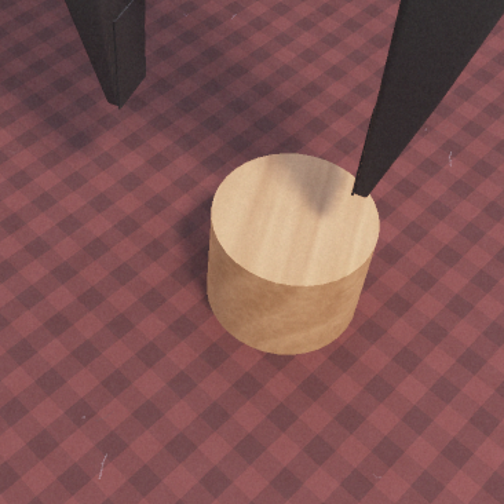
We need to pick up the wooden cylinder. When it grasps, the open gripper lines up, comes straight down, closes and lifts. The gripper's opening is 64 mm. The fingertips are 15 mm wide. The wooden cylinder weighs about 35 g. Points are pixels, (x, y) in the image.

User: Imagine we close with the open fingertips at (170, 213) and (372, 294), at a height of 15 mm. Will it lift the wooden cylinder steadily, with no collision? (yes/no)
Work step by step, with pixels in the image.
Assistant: Way in: clear.
The fingers overlap it by 21 mm from their tips.
Width at the pads: 45 mm
Once gripped, the pads press on it head-on.
Weight: about 35 g
Center of mass: (288, 253), 0 mm horizontally from the middle of where it's gripped
The pads can hold that.
Answer: yes
